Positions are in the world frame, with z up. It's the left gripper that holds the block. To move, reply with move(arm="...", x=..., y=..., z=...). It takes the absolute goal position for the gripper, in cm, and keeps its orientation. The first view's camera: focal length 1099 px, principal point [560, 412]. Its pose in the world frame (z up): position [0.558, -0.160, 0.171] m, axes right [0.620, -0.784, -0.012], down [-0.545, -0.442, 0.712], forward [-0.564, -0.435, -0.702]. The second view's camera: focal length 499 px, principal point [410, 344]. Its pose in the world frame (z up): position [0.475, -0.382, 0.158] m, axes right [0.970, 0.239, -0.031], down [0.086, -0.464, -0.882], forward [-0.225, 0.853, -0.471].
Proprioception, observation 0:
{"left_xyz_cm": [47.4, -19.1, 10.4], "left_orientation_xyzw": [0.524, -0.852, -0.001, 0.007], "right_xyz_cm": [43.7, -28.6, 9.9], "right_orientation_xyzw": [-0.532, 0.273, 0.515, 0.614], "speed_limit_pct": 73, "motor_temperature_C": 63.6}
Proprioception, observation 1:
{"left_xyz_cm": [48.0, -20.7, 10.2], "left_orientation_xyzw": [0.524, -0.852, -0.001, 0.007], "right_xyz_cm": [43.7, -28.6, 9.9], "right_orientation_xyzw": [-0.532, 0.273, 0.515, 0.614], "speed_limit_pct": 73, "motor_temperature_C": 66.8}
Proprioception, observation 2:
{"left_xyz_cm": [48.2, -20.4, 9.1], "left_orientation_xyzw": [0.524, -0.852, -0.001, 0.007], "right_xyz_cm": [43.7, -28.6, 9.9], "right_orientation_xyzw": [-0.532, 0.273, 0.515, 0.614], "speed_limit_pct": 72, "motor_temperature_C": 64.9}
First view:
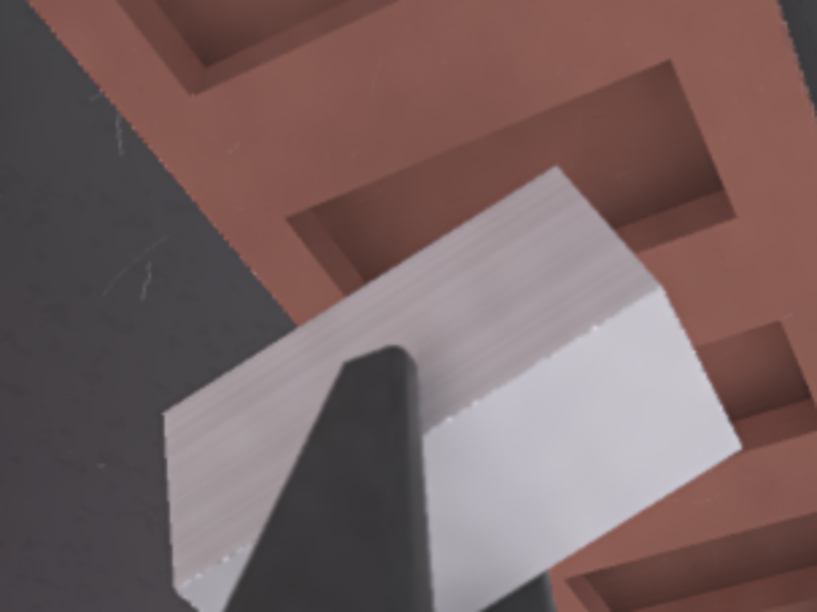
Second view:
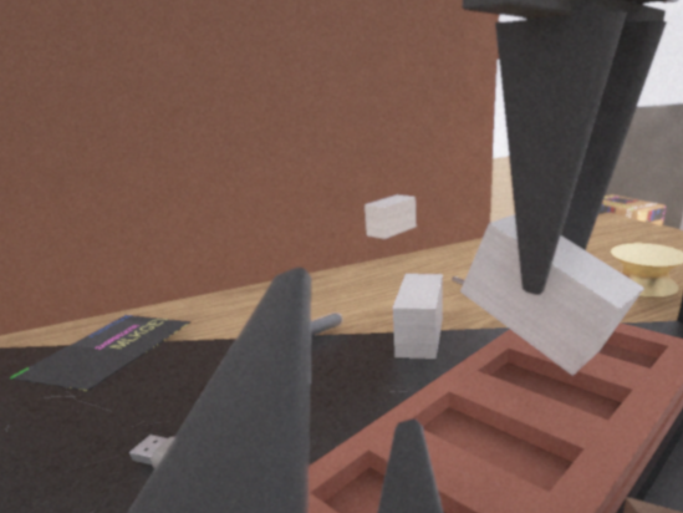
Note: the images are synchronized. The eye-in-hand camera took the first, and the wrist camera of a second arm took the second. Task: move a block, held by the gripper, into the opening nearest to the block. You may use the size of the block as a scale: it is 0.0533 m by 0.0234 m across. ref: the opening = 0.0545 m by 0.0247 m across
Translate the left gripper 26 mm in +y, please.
move(arm="left", x=48.2, y=-17.8, z=9.1)
